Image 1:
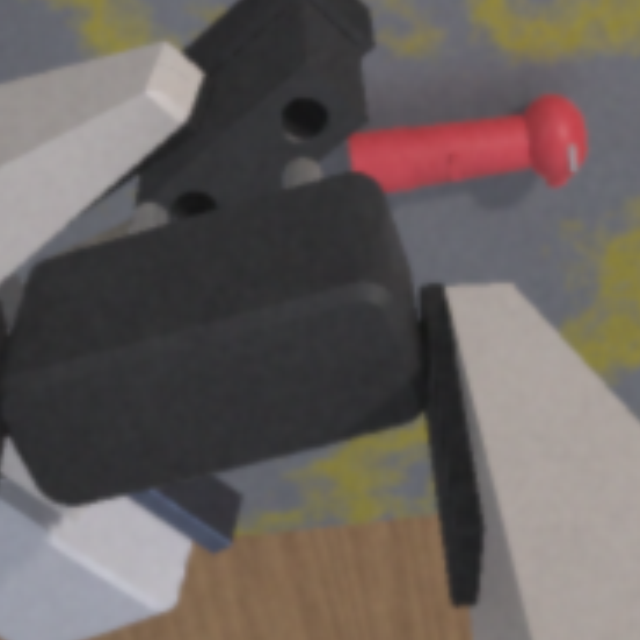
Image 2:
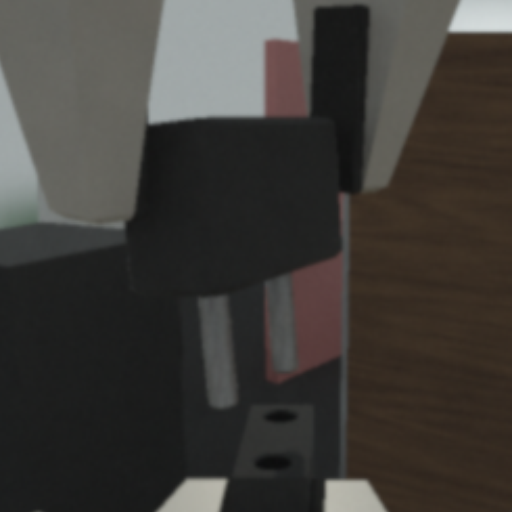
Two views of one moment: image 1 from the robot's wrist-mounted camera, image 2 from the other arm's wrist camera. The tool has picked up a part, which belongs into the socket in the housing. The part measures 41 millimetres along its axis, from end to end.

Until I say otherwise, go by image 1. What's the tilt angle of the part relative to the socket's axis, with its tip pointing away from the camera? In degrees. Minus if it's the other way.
4
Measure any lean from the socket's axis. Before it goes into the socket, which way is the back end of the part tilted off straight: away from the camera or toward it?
The back end is tilted 4° toward the camera.
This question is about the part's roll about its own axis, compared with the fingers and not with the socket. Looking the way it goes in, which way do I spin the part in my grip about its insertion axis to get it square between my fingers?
Clockwise
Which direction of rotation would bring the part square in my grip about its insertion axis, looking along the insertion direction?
Clockwise
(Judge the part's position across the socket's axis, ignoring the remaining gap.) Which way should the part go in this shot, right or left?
It should go right.
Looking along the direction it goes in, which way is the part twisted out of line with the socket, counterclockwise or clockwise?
It's twisted 26° clockwise out of line.
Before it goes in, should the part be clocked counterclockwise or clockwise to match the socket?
counterclockwise
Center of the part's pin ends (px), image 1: x=225, y=195
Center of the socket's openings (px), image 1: x=248, y=167
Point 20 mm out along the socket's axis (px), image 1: x=245, y=262
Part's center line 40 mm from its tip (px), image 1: x=207, y=403
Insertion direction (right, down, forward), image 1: [-0.05, -0.48, 0.88]
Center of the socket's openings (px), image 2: x=276, y=437
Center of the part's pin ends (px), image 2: x=256, y=387
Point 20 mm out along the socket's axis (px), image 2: x=274, y=316
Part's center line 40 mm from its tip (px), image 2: x=235, y=128
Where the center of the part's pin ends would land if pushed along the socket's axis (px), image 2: x=258, y=438
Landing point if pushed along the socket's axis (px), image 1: x=227, y=156
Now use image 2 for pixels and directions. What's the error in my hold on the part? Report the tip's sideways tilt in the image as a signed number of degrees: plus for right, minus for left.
3°
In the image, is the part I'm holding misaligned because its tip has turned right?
Yes
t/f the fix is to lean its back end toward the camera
true
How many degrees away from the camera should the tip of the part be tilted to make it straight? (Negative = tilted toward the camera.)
3°
